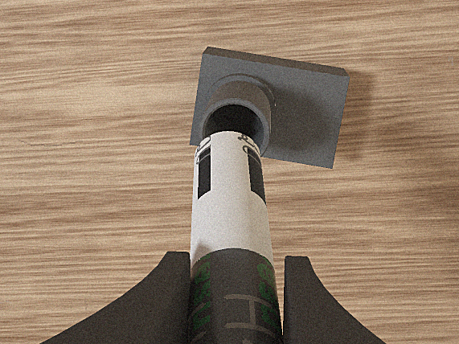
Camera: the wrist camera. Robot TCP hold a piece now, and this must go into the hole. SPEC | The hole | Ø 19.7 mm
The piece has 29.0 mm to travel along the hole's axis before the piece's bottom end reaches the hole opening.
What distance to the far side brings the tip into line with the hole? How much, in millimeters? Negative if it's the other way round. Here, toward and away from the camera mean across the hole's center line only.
+2.2
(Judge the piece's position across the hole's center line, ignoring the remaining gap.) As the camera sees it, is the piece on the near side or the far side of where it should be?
the near side
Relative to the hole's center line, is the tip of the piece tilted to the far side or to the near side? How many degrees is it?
near side, 17°
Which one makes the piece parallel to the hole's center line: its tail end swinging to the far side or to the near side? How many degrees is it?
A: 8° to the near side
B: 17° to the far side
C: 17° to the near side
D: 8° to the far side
C
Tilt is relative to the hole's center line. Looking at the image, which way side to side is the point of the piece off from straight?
Left
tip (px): [227, 157]
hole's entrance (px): [234, 133]
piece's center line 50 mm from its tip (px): [233, 316]
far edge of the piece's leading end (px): [220, 182]
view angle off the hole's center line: 18°
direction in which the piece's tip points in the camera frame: [-0.03, -0.47, 0.88]
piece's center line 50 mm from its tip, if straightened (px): [206, 248]
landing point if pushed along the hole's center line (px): [234, 127]
